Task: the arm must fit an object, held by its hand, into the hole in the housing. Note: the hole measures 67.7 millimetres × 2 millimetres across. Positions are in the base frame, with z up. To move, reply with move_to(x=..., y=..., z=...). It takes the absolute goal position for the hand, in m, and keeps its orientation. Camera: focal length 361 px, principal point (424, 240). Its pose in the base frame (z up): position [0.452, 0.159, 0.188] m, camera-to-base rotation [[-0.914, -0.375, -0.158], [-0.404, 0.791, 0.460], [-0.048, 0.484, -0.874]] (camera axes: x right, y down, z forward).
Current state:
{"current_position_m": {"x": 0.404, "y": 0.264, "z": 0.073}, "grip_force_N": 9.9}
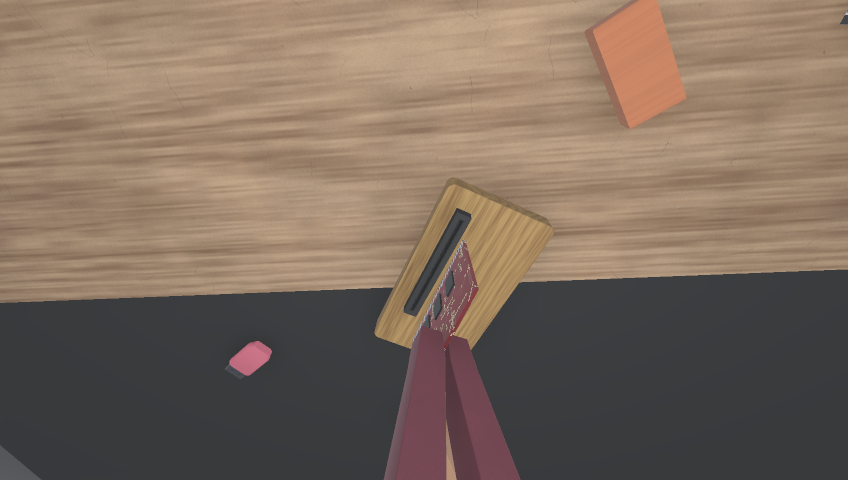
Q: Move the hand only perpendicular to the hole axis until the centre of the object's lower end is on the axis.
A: move_to(x=0.408, y=0.260, z=0.073)
